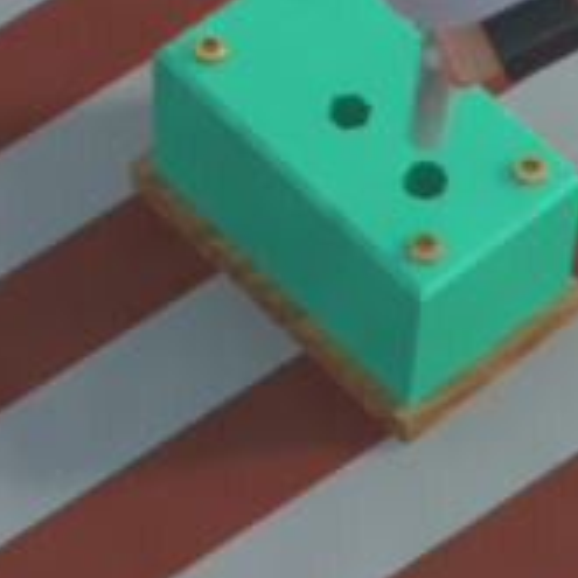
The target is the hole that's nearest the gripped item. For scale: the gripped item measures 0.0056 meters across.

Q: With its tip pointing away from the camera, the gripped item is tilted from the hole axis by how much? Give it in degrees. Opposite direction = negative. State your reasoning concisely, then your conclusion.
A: If it were straight, the gripped item would be seen about 36° from end-on
It's seen about 31° from end-on
Its top leans 36 - 31 = 5° closer to the camera, so its tip points farther from the camera
Answer: 5
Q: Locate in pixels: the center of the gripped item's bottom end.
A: (425, 133)
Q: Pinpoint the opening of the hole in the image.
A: (424, 179)
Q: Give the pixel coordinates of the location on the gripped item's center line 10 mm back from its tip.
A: (432, 93)
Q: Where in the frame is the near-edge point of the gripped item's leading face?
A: (423, 151)
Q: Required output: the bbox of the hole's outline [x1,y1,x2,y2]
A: [401, 161, 447, 198]
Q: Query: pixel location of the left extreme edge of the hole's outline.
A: (401, 177)
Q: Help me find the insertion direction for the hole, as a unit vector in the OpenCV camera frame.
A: [0.05, 0.46, 0.89]
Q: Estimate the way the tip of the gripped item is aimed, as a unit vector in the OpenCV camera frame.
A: [0.03, 0.39, 0.92]
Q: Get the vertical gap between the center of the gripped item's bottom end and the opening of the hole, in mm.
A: 11.2
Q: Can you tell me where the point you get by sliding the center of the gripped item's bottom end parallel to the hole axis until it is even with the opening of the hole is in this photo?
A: (419, 181)
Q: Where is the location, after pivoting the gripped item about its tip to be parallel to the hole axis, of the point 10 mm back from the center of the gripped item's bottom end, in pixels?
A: (430, 88)
